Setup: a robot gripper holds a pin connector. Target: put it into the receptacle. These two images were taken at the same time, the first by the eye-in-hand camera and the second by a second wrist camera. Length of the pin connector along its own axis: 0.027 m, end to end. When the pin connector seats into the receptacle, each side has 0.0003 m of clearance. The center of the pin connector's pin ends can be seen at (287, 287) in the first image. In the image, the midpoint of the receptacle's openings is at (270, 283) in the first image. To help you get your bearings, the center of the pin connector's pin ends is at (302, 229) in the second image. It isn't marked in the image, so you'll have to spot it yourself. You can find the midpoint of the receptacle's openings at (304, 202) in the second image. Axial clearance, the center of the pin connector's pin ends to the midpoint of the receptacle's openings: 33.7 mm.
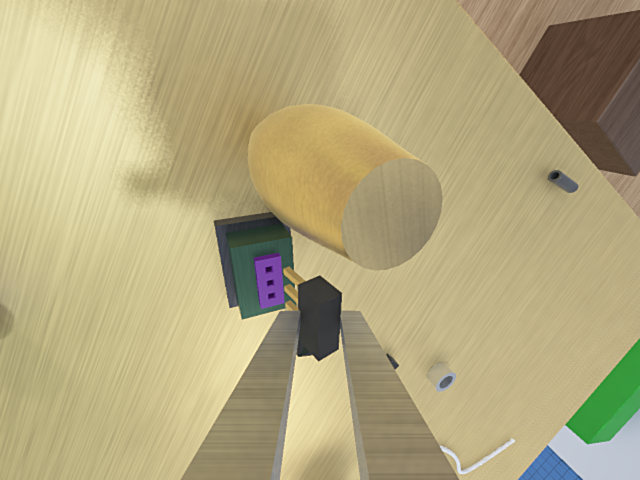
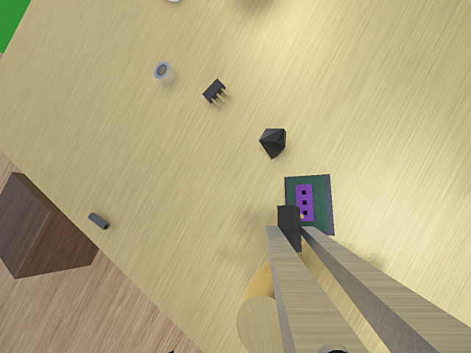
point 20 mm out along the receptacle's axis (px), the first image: (281, 306)
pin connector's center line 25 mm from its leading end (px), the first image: (327, 326)
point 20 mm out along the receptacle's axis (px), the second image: (302, 200)
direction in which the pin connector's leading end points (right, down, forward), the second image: [0.58, 0.21, 0.79]
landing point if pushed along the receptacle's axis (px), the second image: (306, 227)
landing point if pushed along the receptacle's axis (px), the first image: (266, 249)
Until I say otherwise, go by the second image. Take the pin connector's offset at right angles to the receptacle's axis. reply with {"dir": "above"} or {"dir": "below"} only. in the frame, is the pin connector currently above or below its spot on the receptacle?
{"dir": "below"}
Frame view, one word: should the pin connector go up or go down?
up
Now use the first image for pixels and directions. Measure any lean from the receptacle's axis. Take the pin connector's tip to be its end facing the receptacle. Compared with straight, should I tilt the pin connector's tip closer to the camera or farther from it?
Farther from the camera.
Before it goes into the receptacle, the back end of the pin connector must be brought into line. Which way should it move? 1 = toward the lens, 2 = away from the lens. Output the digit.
1
